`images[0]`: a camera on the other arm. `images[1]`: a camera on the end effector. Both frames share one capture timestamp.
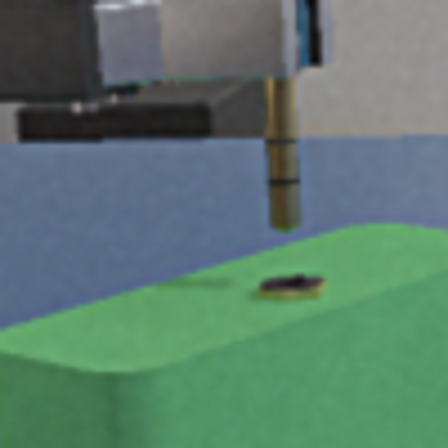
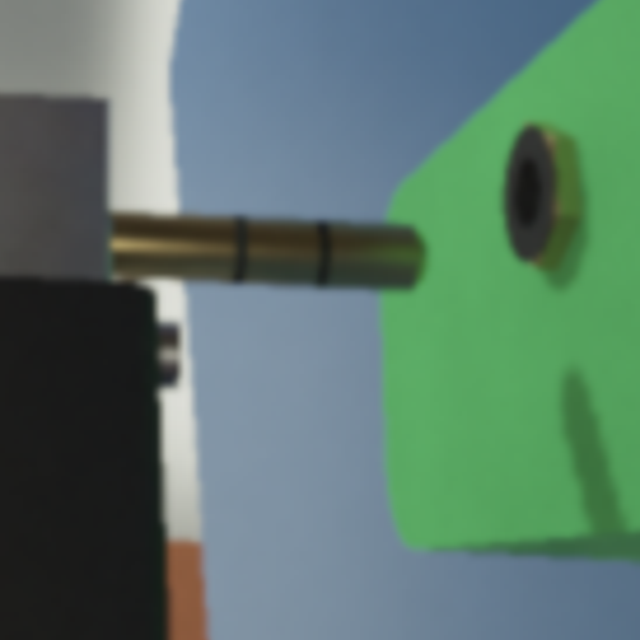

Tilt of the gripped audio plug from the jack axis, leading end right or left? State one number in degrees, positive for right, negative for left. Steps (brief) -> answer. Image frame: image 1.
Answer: Leading end at (286, 230)
20 mm back along its center line: (280, 123)
If it were straight, that would be at (279, 124)
The difference has a component of 1.0 px right
At about 5.32 px/mm, that's 1.0 / 5.32 = 0.2 mm
Its rear end leans asin(0.2 / 20) = 1° that way, so its leading end points left
Final answer: -1

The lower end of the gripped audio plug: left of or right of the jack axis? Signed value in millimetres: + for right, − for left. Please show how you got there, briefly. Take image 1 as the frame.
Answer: Leading end at (286, 230), jack at (292, 282)
Gap along the axis ≈ 8.5 mm
Pushed straight in, it lands at (288, 273)
Its miss has a component of 2.9 px left
Scale that way ≈ 5.2 px/mm
Offset = 2.9 / 5.2 = 0.6 mm
Final answer: -0.6

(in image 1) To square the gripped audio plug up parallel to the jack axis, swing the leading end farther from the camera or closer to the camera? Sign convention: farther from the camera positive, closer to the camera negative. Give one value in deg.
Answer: 1

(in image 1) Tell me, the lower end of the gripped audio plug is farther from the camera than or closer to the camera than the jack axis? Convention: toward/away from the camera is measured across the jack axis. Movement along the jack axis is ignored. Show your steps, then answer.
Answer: Image 1: leading end at (286, 230), jack at (292, 282)
Image 2: leading end at (420, 258), jack at (527, 193)
Let g be the gap along the axis, d the offset away from image 1's camera, and s the offset to the right in image 1
s ≈ -0.6 mm
In image 1 it looks 10.0 mm out along the axis: 0.97 g + 0.24 d = 10.0
In image 2 it looks 6.6 mm across the axis (down is positive): 0.86 d - 0.51 s = 6.6
Solving: g = 8.5 mm, d = 7.3 mm
Final answer: Farther

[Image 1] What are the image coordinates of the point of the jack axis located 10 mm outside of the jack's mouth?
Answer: (288, 230)

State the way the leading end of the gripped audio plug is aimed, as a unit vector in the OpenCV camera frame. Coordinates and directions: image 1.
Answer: [0.04, 0.93, 0.37]

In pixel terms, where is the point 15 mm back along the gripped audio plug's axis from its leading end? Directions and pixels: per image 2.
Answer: (258, 250)

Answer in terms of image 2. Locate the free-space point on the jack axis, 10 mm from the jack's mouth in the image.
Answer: (418, 186)

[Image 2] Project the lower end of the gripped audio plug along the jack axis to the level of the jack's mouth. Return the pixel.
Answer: (512, 264)

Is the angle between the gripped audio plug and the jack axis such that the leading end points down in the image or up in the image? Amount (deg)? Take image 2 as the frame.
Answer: 1° up

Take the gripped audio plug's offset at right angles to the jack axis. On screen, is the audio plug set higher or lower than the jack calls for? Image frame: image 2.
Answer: lower

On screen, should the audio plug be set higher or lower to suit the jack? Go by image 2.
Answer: higher
